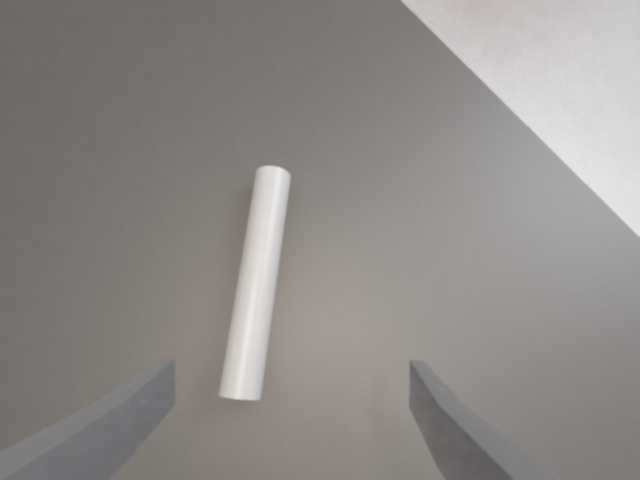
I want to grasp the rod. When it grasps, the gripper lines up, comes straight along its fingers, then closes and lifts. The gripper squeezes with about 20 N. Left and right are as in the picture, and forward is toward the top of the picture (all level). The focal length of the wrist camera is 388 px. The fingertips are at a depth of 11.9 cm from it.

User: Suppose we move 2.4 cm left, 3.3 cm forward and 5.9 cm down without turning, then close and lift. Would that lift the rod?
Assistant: Yes.
